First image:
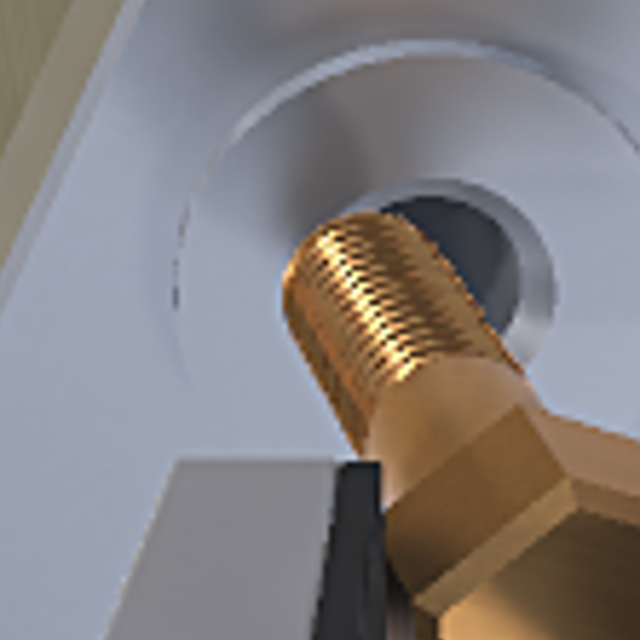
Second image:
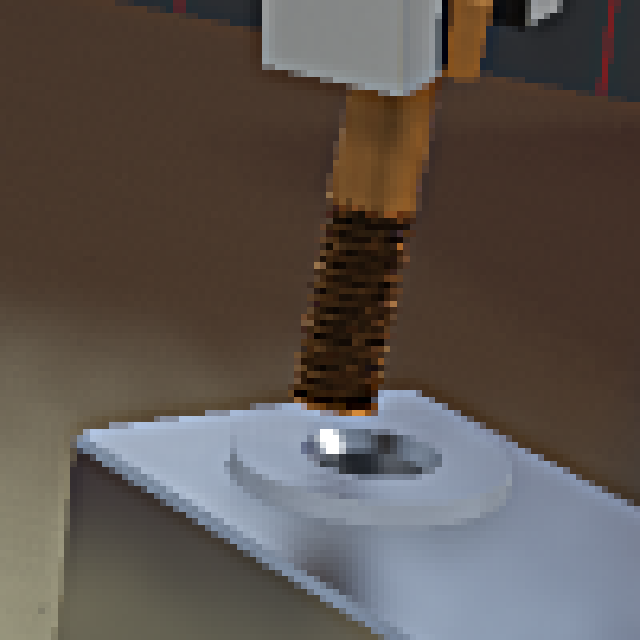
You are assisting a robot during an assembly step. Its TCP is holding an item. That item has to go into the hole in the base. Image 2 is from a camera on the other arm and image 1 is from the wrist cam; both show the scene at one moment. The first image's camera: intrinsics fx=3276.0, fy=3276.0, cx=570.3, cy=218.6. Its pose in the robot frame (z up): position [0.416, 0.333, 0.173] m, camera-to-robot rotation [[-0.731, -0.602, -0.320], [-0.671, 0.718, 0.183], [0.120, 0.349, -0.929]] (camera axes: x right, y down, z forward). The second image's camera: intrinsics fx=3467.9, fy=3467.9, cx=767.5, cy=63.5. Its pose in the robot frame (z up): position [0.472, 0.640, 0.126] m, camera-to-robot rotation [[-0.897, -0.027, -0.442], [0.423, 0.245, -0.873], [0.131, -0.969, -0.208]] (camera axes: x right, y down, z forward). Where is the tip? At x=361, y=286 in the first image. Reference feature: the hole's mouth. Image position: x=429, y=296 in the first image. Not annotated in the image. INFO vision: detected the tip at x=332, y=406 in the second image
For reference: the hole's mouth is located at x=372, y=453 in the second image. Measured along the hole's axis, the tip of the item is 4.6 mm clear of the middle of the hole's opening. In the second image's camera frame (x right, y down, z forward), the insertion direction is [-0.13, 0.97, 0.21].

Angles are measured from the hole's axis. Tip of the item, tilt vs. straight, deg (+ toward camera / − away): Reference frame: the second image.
8°
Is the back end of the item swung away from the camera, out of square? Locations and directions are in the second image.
Yes
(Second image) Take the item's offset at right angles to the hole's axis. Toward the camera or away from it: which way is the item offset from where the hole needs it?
Toward
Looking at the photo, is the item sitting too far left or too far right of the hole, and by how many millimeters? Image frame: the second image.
Too far left, 3.9 mm
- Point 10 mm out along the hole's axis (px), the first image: x=447, y=377
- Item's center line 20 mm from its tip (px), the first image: x=469, y=462
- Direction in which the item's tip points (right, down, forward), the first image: [-0.28, -0.34, 0.90]
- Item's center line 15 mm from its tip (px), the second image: x=365, y=236
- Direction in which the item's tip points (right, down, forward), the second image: [-0.20, 0.98, 0.06]
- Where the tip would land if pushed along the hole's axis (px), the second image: x=326, y=456
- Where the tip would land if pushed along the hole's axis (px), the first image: x=355, y=251
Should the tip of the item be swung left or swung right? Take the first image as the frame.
It should be swung right.
